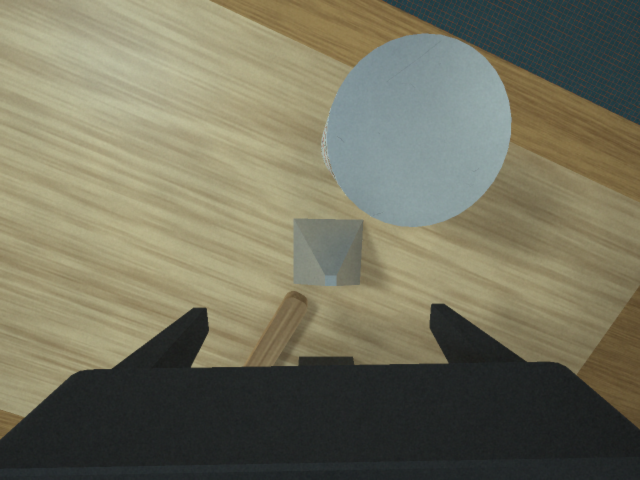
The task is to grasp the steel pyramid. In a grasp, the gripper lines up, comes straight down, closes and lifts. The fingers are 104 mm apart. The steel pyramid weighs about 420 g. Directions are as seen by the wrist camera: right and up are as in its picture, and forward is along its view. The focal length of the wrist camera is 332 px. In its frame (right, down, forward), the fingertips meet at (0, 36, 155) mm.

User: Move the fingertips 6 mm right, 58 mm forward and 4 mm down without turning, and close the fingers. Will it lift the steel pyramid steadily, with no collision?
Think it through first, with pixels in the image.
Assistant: Open fingertips: (247, 304) and (409, 301)
Their height above the table: 37 mm
Way in: clear.
Between the pads: nothing. They close 6 mm to the side of it.
Answer: No.

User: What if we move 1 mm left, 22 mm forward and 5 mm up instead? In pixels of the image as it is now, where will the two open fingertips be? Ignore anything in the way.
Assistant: (220, 299) and (414, 296)

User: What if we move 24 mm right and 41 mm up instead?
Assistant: (259, 230) and (481, 227)
